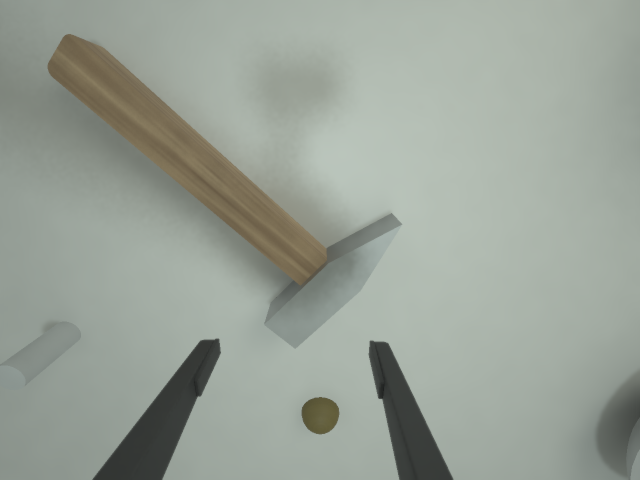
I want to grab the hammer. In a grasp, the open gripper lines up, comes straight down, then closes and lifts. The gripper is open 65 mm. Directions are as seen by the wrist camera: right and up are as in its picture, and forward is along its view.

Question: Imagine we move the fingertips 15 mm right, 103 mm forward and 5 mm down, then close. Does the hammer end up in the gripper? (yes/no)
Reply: no

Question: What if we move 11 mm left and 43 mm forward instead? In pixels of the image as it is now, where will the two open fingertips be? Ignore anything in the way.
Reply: (225, 319) and (337, 321)

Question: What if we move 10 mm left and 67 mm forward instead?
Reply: (239, 309) and (337, 311)

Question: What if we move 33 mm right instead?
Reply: (296, 345) and (445, 347)

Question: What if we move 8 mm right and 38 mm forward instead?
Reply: (257, 321) and (372, 323)
